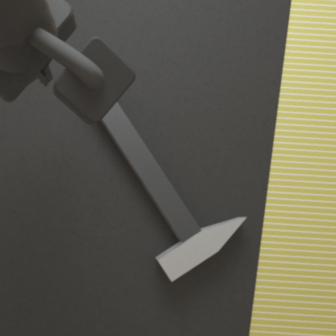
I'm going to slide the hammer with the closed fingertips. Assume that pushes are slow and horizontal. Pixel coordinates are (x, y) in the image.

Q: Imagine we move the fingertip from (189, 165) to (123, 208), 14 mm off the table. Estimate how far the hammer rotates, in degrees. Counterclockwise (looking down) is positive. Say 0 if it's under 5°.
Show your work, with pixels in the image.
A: In the image, it goes mostly left.
The center of mass is at (188, 238).
The push's line passes above the center of mass.
Pushing left, above the center of mass, turns it counterclockwise.
Answer: 42
